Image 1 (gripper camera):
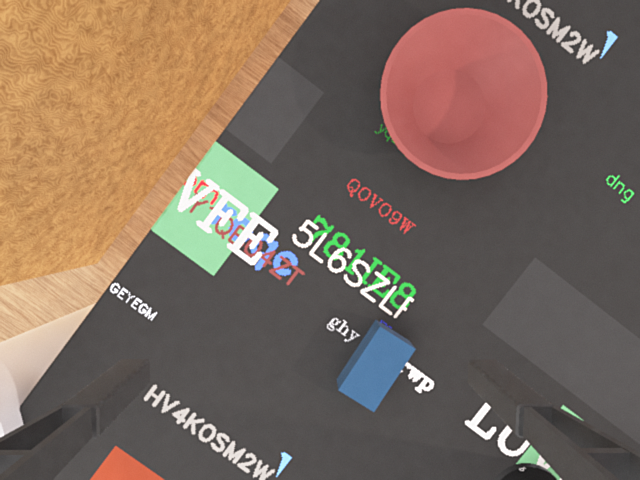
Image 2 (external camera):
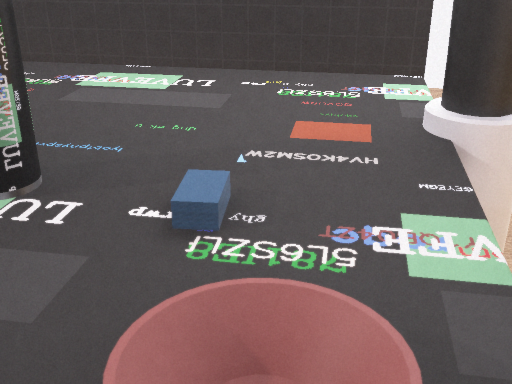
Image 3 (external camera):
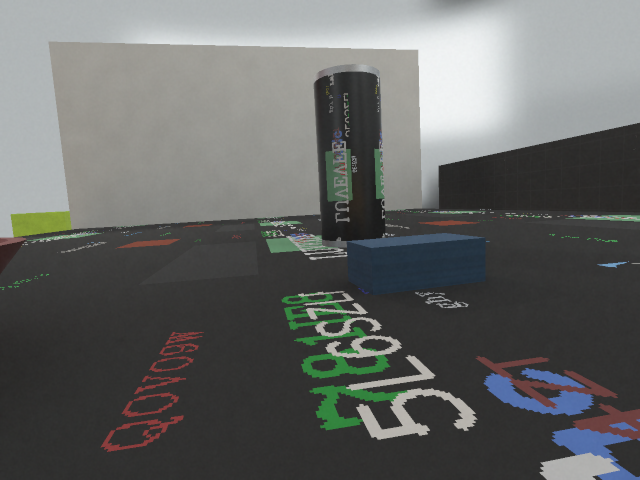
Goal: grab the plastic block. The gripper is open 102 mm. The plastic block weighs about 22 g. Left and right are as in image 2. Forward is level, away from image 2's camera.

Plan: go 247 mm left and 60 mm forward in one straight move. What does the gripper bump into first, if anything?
Nothing
